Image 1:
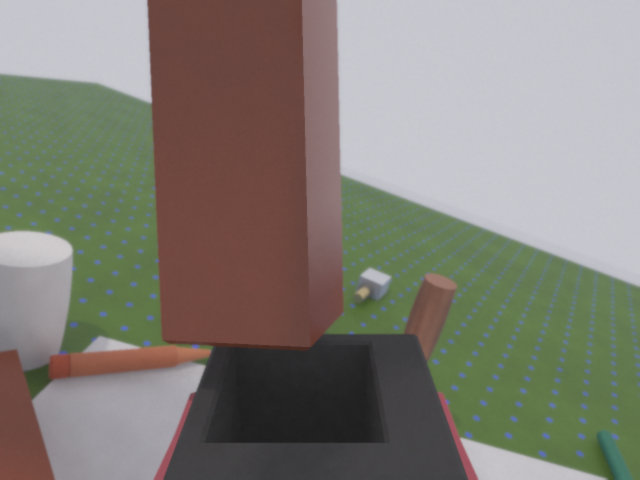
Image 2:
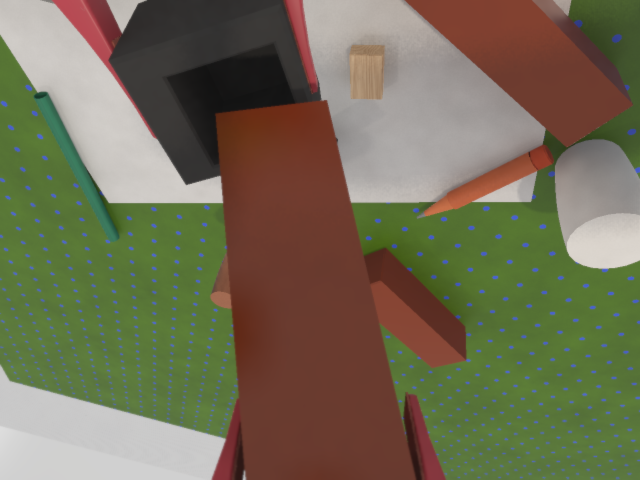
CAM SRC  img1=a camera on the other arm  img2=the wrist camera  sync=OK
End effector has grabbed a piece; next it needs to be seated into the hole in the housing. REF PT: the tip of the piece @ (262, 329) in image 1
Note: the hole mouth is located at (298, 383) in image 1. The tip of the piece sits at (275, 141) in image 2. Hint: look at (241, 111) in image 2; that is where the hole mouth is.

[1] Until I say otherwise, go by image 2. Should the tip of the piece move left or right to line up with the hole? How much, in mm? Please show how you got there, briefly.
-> Tip at (275, 141), hole at (241, 111)
Gap along the axis ≈ 10.5 mm
Pushed straight in, it lands at (275, 125)
Its miss has a component of 35.1 px right
Scale that way ≈ 2.64 px/mm
Offset = 35.1 / 2.64 = 13.3 mm
Answer: Left, 13.3 mm
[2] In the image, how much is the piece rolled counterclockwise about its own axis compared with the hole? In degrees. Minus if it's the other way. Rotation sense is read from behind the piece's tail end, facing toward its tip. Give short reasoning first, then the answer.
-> Across its tip, its midline runs from (228, 147) to (322, 135)
Matched to the hole, that would run from (231, 154) to (321, 127)
So it's rolled about 14° clockwise
Answer: -14
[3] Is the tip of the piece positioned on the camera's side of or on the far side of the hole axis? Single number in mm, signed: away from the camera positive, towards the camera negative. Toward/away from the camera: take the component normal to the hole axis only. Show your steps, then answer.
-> Image 2: tip at (275, 141), hole at (241, 111)
Image 1: tip at (262, 329), hole at (298, 383)
Let g be the gap along the axis, d the offset away from image 2's camera, and s the offset to the right in image 2
s ≈ 13.3 mm
In image 2 it looks 9.1 mm out along the axis: 0.51 g + 0.86 d - 0.06 s = 9.1
In image 1 it looks 14.7 mm out along the axis: 0.81 g + 0.53 d + 0.26 s = 14.7
Solving: g = 10.4 mm, d = 5.4 mm
Answer: 5.4
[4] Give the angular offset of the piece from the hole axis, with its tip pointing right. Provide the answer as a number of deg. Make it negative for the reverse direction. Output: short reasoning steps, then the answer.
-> Tip at (275, 141)
50 mm back along its center line: (294, 259)
If it were straight, that would be at (276, 235)
The difference has a component of 21.1 px right
At about 3.2 px/mm, that's 21.1 / 3.2 = 6.6 mm
Its tail end leans asin(6.6 / 50) = 8° that way, so its tip points left
Answer: -8
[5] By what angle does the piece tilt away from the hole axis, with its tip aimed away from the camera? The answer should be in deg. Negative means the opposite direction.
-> -15
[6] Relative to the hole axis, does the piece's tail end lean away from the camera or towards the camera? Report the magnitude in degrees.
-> Away, 15°
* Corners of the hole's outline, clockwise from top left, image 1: (233, 342), (368, 342), (385, 439), (204, 439)
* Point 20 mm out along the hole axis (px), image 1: (297, 316)
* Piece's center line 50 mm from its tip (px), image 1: (256, 144)
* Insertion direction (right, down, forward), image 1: [0.00, 0.94, 0.34]
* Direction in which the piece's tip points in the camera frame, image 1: [0.02, 1.00, 0.06]
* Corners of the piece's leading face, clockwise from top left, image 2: (219, 113), (322, 100), (322, 164), (235, 176)
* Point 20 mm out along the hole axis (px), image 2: (238, 141)
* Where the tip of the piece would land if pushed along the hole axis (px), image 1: (263, 361)
